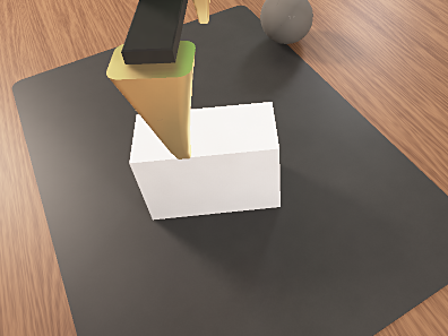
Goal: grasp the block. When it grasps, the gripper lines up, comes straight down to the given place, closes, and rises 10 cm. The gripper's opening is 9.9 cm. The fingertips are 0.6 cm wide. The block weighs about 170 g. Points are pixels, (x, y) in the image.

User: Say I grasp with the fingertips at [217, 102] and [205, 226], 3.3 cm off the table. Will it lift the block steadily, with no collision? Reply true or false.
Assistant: true
